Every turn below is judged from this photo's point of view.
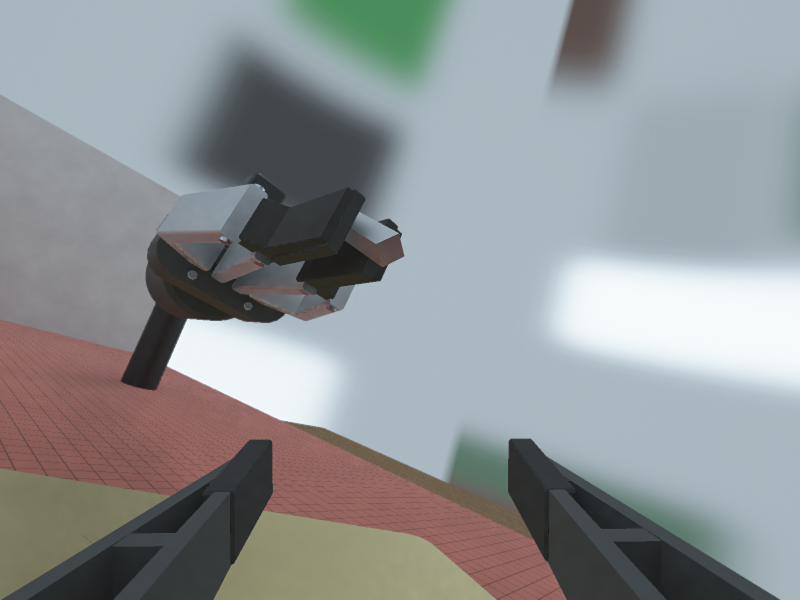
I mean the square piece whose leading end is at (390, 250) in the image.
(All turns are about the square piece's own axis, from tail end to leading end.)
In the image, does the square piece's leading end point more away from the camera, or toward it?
toward
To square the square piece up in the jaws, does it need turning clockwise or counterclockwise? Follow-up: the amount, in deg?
32° counterclockwise
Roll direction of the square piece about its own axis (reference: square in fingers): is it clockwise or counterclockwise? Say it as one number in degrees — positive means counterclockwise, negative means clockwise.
-32
